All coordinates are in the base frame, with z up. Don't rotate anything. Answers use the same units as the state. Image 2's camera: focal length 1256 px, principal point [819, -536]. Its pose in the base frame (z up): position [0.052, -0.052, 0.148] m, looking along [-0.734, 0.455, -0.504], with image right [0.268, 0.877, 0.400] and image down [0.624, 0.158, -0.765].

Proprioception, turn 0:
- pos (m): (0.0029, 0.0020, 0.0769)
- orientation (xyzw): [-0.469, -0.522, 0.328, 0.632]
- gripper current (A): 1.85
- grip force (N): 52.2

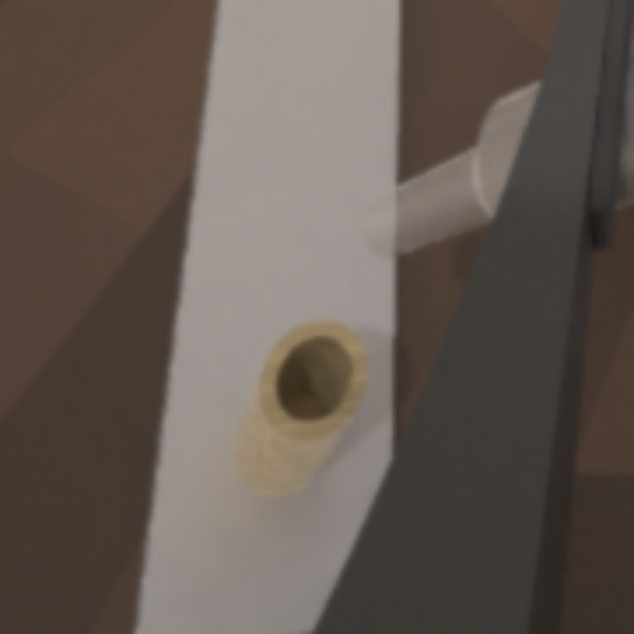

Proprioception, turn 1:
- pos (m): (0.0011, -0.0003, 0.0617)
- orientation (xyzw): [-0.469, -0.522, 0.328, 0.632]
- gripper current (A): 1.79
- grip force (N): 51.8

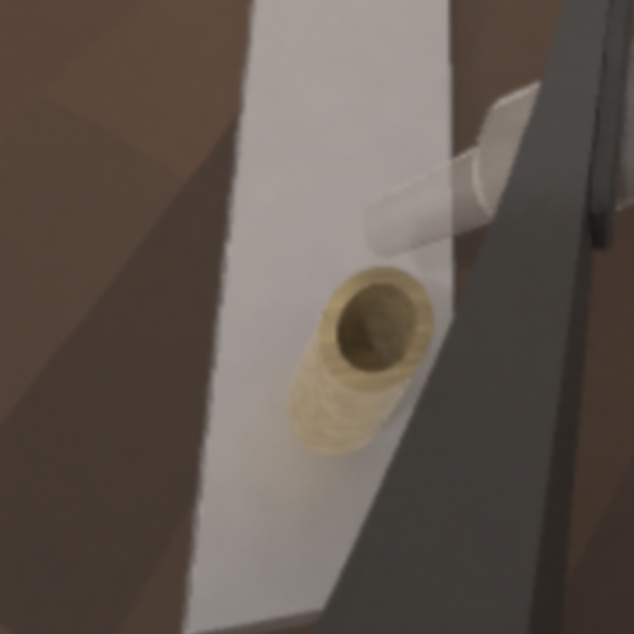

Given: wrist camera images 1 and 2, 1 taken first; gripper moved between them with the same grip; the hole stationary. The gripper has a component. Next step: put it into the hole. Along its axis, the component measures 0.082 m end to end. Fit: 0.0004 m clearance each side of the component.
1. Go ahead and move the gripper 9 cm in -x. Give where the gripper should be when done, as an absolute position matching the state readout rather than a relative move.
(-0.0889, -0.0003, 0.0617)
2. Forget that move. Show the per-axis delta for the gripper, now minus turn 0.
(-0.0018, -0.0023, -0.0152)
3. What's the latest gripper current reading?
1.79 A
